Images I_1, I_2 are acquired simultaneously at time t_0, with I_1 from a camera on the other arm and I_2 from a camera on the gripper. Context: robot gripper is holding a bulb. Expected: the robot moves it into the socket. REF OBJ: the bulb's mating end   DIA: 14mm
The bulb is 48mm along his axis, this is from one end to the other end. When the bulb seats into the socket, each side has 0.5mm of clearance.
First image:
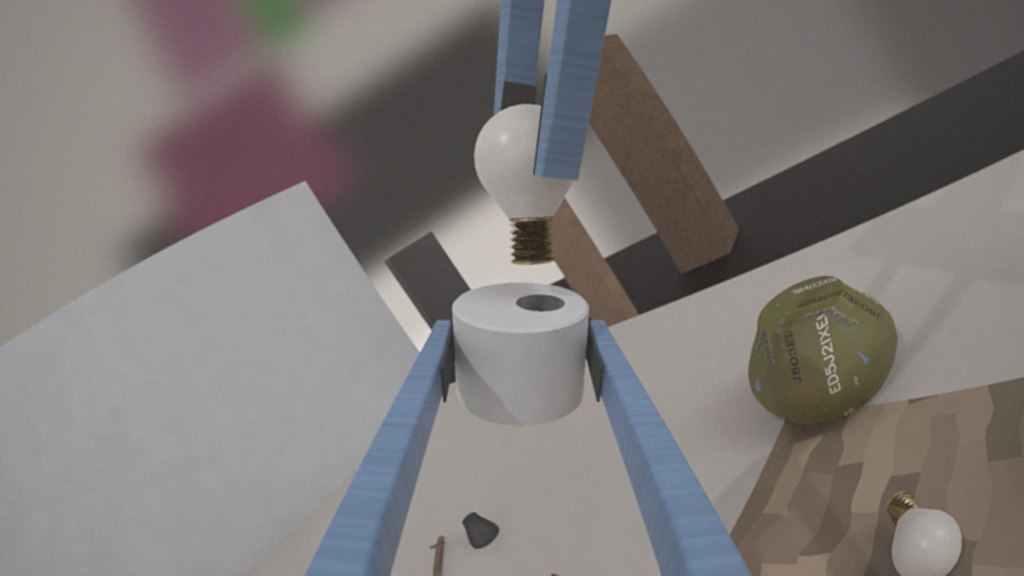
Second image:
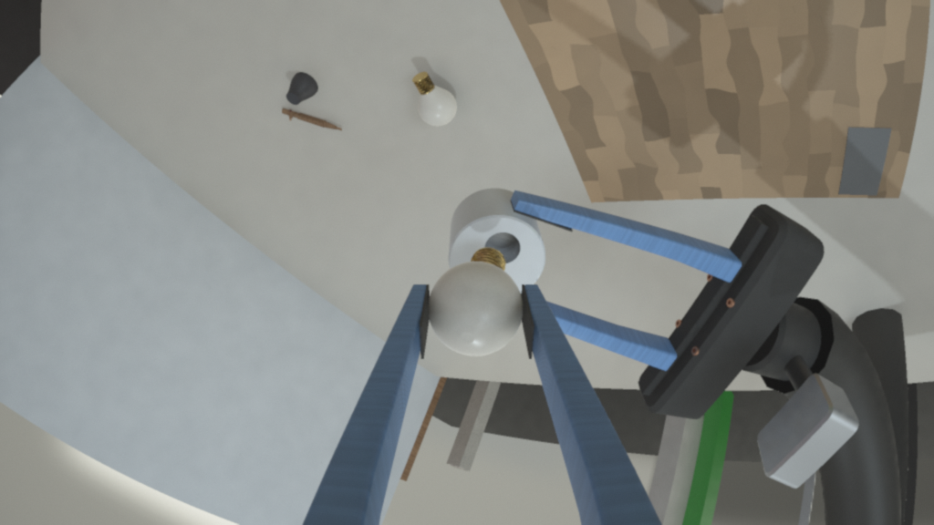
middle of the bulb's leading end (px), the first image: (532,262)
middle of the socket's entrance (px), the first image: (540,302)
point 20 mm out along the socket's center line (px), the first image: (541,238)
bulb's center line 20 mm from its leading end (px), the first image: (529,197)
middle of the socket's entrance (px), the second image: (502,248)
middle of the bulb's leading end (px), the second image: (488,261)
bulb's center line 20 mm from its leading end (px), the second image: (481,289)
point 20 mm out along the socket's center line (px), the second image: (505,273)
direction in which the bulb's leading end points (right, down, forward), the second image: [0.17, -0.49, 0.85]
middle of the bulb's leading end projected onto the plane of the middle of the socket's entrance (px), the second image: (487,248)
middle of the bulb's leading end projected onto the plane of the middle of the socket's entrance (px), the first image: (532,296)
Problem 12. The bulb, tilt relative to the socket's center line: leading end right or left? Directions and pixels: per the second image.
right
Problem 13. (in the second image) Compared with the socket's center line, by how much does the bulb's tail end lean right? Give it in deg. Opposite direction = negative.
-10
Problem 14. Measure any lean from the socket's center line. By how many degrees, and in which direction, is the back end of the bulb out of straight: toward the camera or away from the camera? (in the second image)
2°, toward the camera
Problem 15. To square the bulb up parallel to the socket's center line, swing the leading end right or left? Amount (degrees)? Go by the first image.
4° left
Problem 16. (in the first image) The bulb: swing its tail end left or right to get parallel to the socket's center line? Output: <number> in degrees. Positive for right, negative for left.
+4
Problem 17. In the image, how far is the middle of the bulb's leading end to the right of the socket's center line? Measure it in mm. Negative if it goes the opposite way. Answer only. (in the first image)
-2.5
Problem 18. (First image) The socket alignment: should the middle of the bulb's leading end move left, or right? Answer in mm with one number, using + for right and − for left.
+2.5
